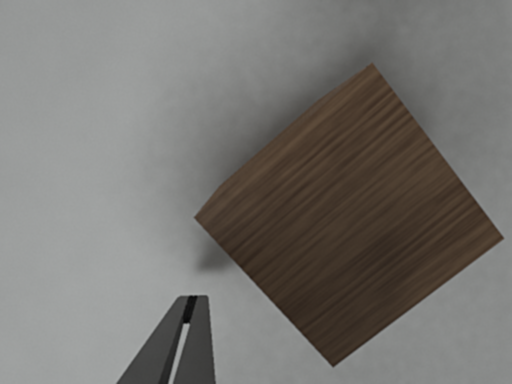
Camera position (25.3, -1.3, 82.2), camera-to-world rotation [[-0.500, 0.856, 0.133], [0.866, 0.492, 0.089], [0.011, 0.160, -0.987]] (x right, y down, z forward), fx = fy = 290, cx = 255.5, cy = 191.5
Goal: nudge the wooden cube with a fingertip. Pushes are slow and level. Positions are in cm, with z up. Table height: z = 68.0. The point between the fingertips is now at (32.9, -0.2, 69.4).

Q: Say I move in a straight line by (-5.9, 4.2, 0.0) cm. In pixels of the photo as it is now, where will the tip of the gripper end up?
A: (335, 236)

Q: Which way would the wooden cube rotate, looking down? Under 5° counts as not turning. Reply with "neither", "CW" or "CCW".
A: CCW

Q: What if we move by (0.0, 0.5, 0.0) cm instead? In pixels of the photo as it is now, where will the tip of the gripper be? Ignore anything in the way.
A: (204, 303)
